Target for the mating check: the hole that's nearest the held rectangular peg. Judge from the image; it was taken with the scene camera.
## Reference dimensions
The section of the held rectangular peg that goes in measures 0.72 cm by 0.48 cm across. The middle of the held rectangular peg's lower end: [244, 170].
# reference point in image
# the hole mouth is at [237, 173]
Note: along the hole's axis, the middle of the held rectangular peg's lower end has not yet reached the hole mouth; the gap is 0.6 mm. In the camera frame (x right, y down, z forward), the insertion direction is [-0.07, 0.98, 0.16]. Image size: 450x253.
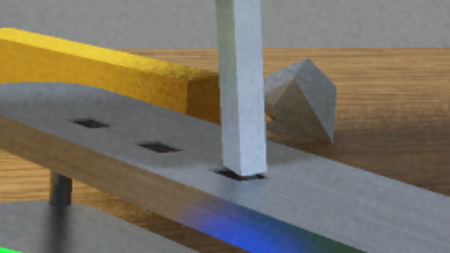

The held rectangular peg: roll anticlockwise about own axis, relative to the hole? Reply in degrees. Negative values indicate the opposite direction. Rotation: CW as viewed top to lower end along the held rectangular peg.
-13
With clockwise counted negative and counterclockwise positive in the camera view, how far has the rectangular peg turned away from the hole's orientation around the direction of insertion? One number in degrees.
-13°
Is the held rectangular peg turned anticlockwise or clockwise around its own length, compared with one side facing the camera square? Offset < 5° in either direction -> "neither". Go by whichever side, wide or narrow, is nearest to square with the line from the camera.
anticlockwise
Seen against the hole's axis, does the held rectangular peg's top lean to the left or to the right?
left
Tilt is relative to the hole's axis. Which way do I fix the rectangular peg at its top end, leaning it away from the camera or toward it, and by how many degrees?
Away from the camera, 6°
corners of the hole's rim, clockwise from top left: [209, 169], [235, 167], [266, 177], [239, 180]
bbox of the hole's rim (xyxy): [209, 167, 266, 180]
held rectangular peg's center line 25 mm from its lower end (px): [238, 26]
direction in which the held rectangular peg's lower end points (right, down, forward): [0.05, 0.97, 0.26]
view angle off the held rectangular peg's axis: 72°
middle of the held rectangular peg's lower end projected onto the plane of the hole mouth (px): [244, 173]
